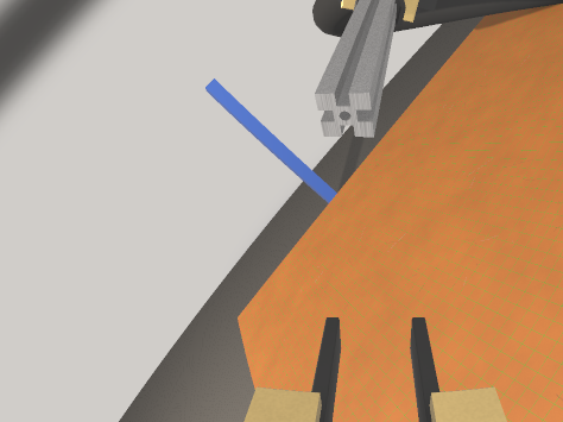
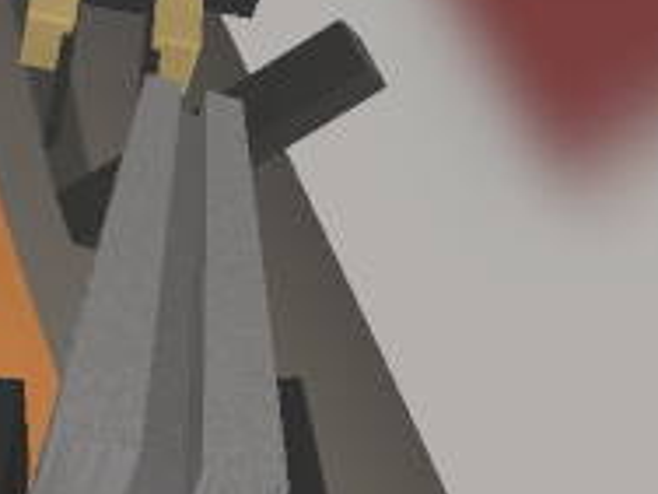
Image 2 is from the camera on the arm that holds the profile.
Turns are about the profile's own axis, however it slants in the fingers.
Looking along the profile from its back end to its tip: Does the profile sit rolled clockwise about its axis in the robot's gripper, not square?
Yes

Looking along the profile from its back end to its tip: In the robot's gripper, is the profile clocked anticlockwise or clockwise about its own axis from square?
Clockwise

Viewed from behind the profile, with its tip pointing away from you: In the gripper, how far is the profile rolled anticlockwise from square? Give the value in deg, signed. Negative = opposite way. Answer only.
-16
